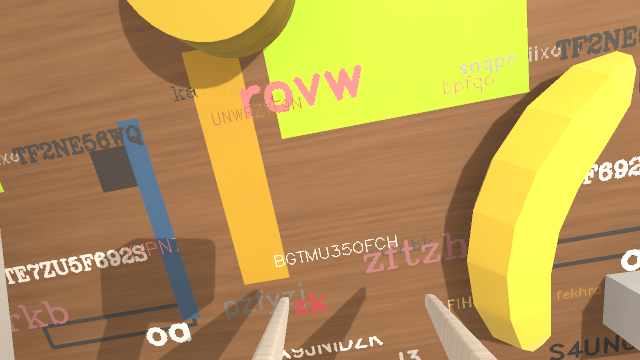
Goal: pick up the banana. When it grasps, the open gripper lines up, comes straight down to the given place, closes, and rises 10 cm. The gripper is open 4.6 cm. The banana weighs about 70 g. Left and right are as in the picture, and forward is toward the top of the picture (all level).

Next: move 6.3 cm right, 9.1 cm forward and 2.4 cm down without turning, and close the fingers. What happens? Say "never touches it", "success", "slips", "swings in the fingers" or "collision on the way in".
never touches it
